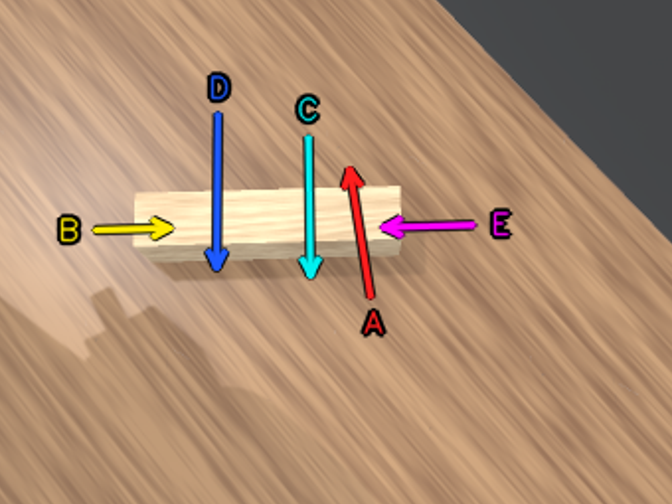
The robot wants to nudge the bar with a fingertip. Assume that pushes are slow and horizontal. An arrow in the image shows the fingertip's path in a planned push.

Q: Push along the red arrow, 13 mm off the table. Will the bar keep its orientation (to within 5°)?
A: No.
